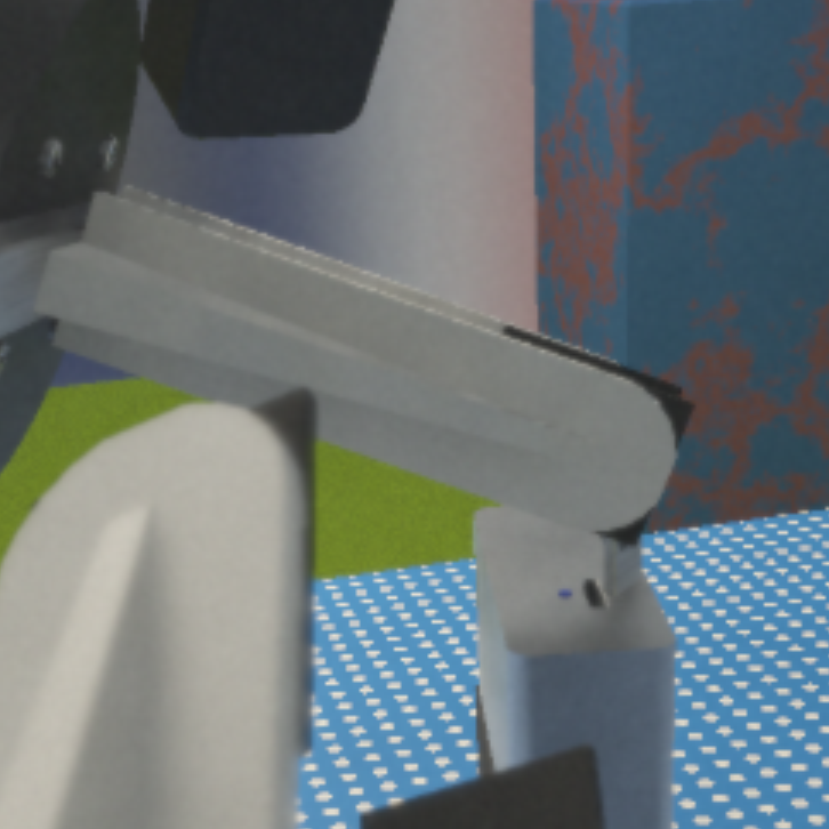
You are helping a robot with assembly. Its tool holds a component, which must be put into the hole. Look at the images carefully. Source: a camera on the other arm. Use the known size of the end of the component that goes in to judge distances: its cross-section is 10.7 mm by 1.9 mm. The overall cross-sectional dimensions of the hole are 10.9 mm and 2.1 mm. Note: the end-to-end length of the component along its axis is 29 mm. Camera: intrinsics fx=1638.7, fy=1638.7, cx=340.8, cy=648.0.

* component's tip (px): (624, 586)
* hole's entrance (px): (594, 593)
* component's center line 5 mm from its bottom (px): (623, 552)
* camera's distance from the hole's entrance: 23.9 cm
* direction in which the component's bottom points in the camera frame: [0.08, 0.95, 0.31]

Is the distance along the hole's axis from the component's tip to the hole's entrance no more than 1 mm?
yes
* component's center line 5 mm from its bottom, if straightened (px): (624, 553)
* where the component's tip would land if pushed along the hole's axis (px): (624, 592)

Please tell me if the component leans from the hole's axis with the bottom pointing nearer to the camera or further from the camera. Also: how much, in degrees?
nearer, 5°

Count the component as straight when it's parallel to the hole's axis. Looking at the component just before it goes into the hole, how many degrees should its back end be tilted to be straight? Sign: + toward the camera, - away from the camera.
+5°

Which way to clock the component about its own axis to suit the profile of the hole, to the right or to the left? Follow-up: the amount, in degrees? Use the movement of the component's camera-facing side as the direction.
right, 31°

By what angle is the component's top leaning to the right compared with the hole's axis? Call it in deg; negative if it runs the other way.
-2

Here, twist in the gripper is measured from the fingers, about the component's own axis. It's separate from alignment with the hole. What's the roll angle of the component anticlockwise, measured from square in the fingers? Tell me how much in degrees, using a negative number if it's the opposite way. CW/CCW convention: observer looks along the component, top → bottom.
-27
